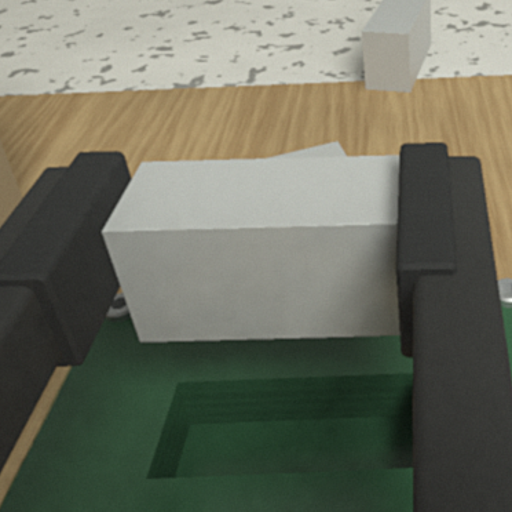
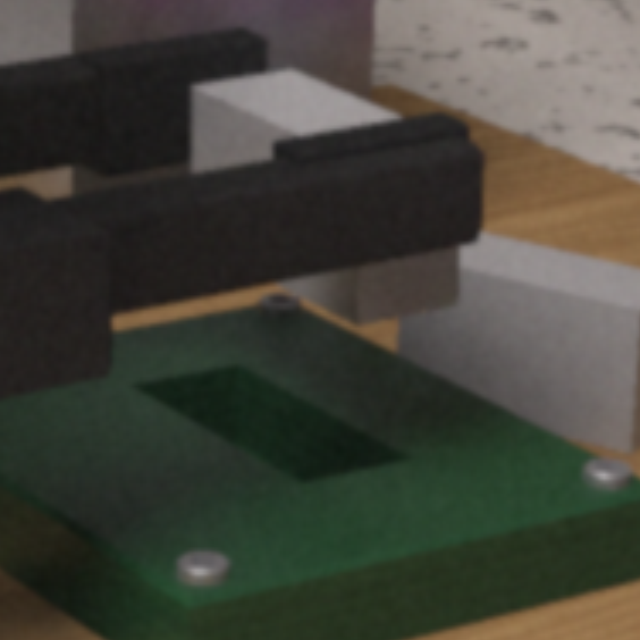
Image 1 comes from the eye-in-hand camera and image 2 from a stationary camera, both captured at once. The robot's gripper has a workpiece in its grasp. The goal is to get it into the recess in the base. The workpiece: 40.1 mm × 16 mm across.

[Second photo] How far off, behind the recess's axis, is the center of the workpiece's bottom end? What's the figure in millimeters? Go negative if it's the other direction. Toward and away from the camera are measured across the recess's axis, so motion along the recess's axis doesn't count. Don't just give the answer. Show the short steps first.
The second photo: lower end at (322, 272), recess at (268, 421)
The first photo: lower end at (281, 298), recess at (290, 422)
Let g be the gap along the axis, d the offset away from the second photo's camera, and s the offset to the right in the second photo
s ≈ 6.6 mm
In the second photo it looks 20.1 mm out along the axis: 0.94 g + 0.35 d = 20.1
In the first photo it looks 2.2 mm across the axis (right is positive): -0.62 d + 0.78 s = 2.2
Solving: g = 19.6 mm, d = 4.8 mm
Final answer: +4.8
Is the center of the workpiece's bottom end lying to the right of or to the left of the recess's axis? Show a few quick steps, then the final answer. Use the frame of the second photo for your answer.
Lower end at (322, 272), recess at (268, 421)
Gap along the axis ≈ 19.6 mm
Pushed straight in, it lands at (317, 410)
Its miss has a component of 48.9 px to the right
Scale that way ≈ 7.4 px/mm
Offset = 48.9 / 7.4 = 6.6 mm
Final answer: Right
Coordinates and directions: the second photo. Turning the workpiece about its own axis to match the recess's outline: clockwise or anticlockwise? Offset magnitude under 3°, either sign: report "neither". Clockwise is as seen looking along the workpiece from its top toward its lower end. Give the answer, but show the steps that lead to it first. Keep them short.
Across its lower end, its midline runs from (271, 282) to (372, 262)
Matched to the recess, that would run from (272, 283) to (371, 262)
So it's rolled about 1° clockwise
Final answer: neither
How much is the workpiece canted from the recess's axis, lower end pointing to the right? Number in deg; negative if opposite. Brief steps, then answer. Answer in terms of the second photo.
Lower end at (322, 272)
20 mm back along its center line: (324, 128)
If it were straight, that would be at (327, 127)
The difference has a component of 3.3 px to the left
At about 7.61 px/mm, that's 3.3 / 7.61 = 0.4 mm
Its top leans asin(0.4 / 20) = 1° that way, so its lower end points to the right
Final answer: +1
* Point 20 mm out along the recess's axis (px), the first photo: (274, 337)
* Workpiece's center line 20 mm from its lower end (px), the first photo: (263, 201)
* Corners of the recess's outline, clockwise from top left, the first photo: (177, 382), (415, 372), (418, 467), (145, 479)
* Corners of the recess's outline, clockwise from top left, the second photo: (129, 385), (237, 364), (412, 458), (301, 483)
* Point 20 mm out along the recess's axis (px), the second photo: (272, 279)
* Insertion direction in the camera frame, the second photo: [-0.04, 0.92, 0.39]
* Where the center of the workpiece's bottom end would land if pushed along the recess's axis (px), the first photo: (295, 380)
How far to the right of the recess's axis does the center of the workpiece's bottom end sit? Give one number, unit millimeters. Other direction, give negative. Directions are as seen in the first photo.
+2.0
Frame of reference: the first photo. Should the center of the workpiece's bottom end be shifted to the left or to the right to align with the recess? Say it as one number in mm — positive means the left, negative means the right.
+2.0
